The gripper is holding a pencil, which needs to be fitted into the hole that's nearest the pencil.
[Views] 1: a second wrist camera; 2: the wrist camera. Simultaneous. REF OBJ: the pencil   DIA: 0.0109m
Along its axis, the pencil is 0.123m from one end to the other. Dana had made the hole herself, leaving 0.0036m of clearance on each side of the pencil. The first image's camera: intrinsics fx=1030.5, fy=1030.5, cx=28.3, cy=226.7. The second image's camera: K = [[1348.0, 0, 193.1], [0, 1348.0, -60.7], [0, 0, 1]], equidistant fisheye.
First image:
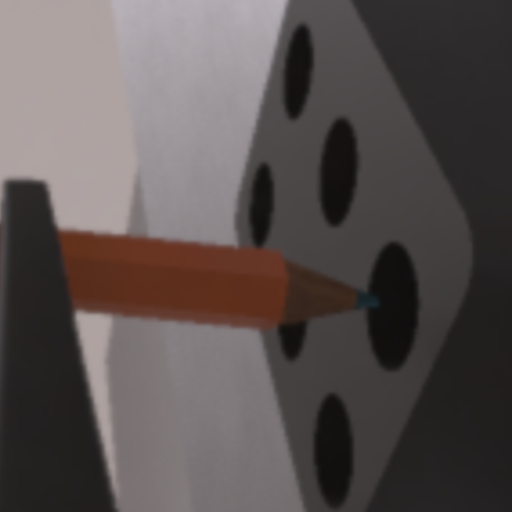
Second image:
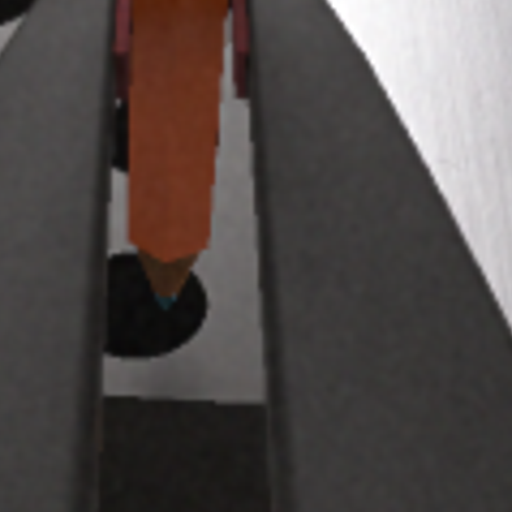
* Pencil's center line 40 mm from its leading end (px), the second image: [178, 53]
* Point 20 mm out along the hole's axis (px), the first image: [249, 299]
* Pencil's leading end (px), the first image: [377, 301]
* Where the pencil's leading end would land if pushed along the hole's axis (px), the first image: [407, 302]
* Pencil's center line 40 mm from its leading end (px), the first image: [80, 271]
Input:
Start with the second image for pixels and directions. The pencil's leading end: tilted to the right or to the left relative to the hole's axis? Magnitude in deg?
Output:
Left, 3°
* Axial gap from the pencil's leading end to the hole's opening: 4.1 mm
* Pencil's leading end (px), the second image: [165, 306]
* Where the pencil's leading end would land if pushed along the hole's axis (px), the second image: [166, 326]
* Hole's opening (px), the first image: [391, 306]
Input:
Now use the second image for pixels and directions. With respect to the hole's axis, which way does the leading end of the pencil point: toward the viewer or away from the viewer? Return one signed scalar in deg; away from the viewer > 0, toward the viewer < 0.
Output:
-1
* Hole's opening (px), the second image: [136, 303]
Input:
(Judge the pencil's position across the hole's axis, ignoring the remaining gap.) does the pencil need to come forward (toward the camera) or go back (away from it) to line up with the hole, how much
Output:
back, 4.0 mm
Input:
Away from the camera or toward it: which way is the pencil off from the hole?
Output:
toward
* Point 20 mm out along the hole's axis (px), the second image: [131, 194]
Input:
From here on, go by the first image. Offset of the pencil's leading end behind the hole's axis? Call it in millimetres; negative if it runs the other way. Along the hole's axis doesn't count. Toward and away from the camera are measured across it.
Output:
-5.4
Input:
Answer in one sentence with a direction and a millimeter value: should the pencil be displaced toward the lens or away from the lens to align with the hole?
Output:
It should be displaced 5.4 mm away from the lens.
